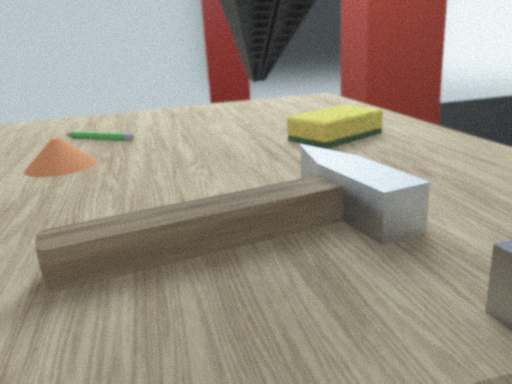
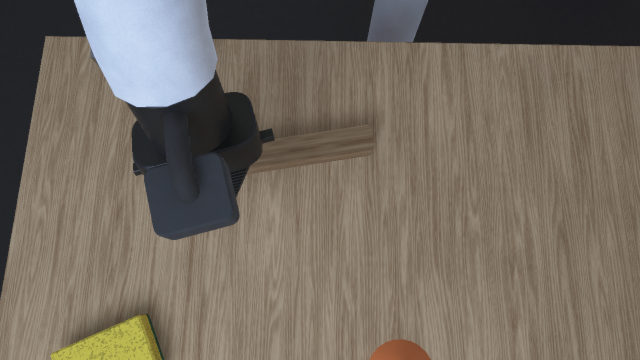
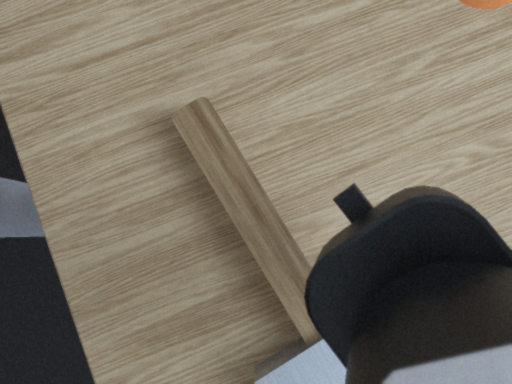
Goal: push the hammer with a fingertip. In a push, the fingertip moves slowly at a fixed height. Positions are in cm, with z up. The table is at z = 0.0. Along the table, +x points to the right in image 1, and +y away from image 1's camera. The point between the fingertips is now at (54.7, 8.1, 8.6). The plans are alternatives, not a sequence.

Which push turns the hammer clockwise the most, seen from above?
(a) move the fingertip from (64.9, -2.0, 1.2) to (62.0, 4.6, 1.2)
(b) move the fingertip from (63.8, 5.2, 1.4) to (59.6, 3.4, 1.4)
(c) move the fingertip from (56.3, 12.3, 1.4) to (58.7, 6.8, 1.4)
(c)
